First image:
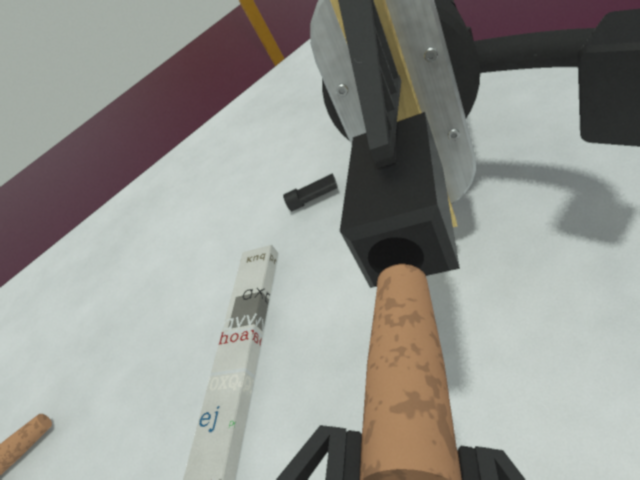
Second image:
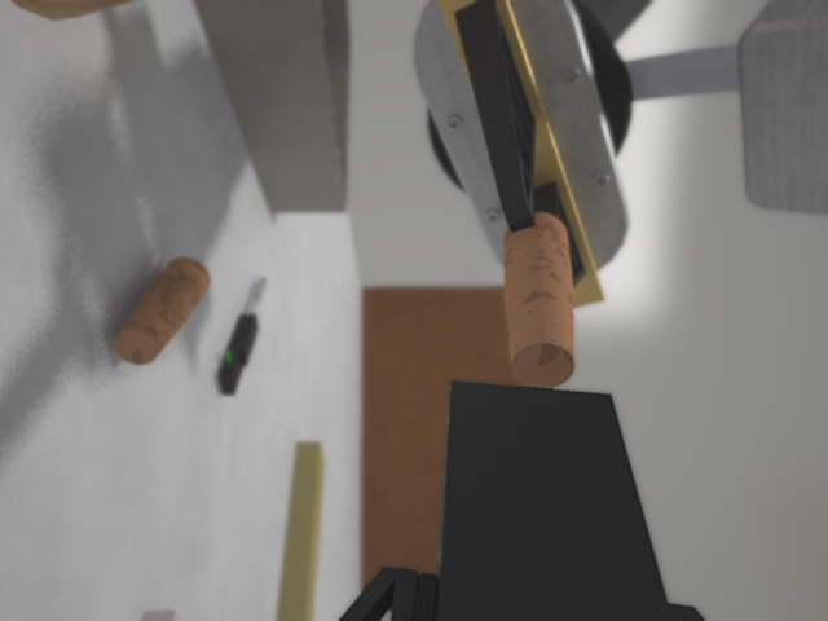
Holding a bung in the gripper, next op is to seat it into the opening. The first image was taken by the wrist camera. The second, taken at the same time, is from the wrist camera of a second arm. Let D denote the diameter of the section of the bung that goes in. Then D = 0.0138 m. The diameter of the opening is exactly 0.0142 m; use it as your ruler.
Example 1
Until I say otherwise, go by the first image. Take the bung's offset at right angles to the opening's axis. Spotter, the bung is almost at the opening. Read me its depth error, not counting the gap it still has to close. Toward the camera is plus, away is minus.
+5.9 mm

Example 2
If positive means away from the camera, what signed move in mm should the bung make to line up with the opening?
+5.9 mm

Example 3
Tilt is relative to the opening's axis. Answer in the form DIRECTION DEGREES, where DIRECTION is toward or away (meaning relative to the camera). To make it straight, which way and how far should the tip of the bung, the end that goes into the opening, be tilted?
toward 3

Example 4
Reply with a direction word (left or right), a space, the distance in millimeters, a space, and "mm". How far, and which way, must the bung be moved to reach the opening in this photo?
left 1.4 mm
